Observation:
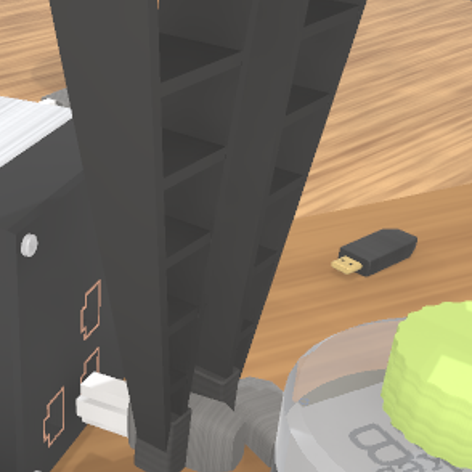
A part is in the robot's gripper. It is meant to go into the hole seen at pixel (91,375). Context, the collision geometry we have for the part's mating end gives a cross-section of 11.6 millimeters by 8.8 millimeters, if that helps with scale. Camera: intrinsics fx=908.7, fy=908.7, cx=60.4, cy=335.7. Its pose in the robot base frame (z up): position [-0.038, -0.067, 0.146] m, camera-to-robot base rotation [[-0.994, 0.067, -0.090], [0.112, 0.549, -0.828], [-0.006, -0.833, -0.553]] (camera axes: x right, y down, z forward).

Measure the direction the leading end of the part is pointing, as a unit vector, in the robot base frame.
[0.77, -0.63, -0.05]
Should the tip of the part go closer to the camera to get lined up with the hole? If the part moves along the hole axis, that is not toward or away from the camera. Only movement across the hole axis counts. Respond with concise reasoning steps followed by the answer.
Leading end at (87, 396), hole at (91, 375)
Gap along the axis ≈ 3.1 mm
Pushed straight in, it lands at (76, 392)
Its miss has a component of 9.1 px closer to the camera
Scale that way ≈ 1.36 px/mm
Offset = 9.1 / 1.36 = 6.7 mm
Answer: no
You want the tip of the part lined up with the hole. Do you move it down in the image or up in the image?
up
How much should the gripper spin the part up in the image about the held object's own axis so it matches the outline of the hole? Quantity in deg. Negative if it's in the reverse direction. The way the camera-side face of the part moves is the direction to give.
-1
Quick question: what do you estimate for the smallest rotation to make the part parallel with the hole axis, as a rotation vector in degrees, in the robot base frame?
[-2, -2, 5]
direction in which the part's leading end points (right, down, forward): [-0.84, -0.25, 0.48]
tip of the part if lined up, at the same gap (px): (101, 378)
